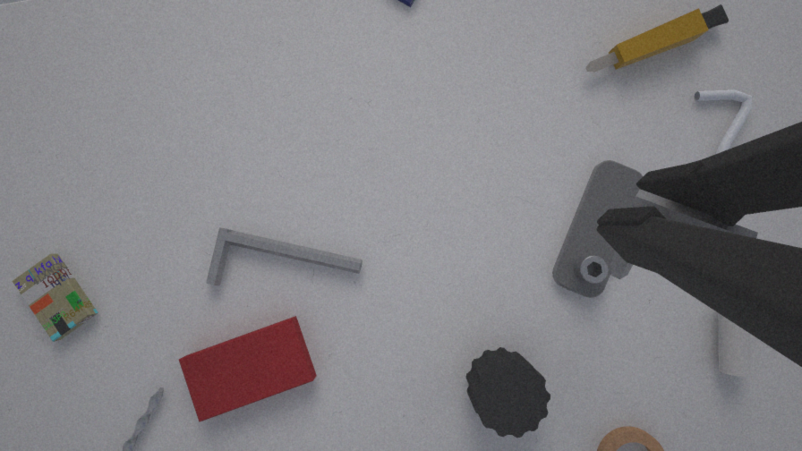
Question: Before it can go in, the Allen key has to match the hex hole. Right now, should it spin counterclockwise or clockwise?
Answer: counterclockwise

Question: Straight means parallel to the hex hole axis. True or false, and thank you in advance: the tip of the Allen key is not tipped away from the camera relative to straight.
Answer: False

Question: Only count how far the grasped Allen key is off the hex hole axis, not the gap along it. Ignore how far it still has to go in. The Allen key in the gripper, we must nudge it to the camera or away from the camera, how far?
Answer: Away from the camera, 2 mm.

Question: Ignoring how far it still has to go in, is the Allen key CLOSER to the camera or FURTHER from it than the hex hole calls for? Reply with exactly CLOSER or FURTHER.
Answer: CLOSER

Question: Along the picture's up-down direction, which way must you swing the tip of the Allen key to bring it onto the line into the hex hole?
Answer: Upward

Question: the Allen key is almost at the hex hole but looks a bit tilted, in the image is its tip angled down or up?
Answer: its tip is angled down.

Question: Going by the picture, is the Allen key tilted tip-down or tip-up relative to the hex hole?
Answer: tip-down
